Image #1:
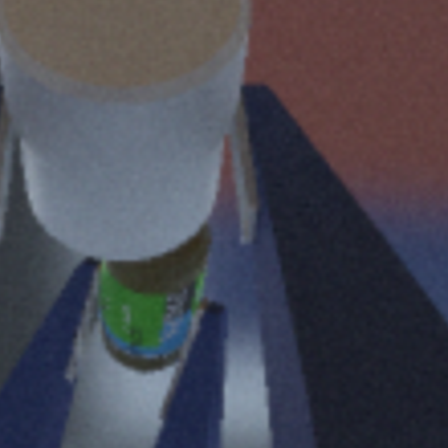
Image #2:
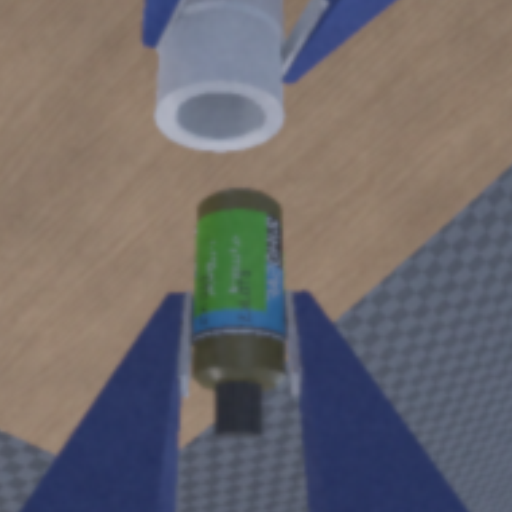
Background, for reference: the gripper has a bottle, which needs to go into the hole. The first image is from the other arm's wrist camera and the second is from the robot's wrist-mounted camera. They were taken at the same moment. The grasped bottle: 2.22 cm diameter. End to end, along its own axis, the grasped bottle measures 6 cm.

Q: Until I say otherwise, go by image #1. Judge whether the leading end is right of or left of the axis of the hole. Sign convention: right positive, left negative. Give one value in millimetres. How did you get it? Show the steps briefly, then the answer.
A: Leading end at (156, 230), hole at (122, 177)
Gap along the axis ≈ 23.1 mm
Pushed straight in, it lands at (160, 165)
Its miss has a component of 38.0 px right
Scale that way ≈ 5.53 px/mm
Offset = 38.0 / 5.53 = 6.9 mm
=> 6.9

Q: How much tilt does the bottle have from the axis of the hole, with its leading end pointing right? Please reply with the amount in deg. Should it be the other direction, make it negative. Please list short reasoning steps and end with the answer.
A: Leading end at (156, 230)
50 mm back along its center line: (146, 337)
If it were straight, that would be at (150, 335)
The difference has a component of 4.8 px left
At about 4.13 px/mm, that's 4.8 / 4.13 = 1.2 mm
Its back end leans asin(1.2 / 50) = 1° that way, so its leading end points right
=> 1

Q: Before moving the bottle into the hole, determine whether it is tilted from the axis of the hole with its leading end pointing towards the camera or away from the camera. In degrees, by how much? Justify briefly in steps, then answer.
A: Leading end at (156, 230)
50 mm back along its center line: (146, 337)
If it were straight, that would be at (150, 335)
The difference has a component of 2.2 px towards the camera
At about 3.71 px/mm, that's 2.2 / 3.71 = 0.6 mm
Its back end leans asin(0.6 / 50) = 1° that way, so its leading end points away from the camera
=> away, 1°

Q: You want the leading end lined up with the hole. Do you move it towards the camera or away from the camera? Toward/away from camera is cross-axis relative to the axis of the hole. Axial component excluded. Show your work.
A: Image #1: leading end at (156, 230), hole at (122, 177)
Image #2: leading end at (239, 204), hole at (219, 118)
Let g be the gap along the axis, d the offset away from image #1's camera, and s the offset to the right in image #1
s ≈ 6.9 mm
In image #1 it looks 10.6 mm out along the axis: 0.56 g - 0.83 d + 0.03 s = 10.6
In image #2 it looks 22.2 mm out along the axis: 0.84 g + 0.51 d + 0.2 s = 22.2
Solving: g = 23.0 mm, d = 3.0 mm
=> towards
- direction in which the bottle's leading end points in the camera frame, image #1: [0.02, -0.64, -0.77]
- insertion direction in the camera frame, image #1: [0.00, -0.63, -0.77]
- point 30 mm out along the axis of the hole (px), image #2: (219, 219)
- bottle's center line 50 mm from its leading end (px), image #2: (238, 394)
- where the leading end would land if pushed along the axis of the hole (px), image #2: (238, 129)

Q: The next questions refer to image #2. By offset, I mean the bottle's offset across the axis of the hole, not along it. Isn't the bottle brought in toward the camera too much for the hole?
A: No

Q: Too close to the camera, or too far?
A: Too far.
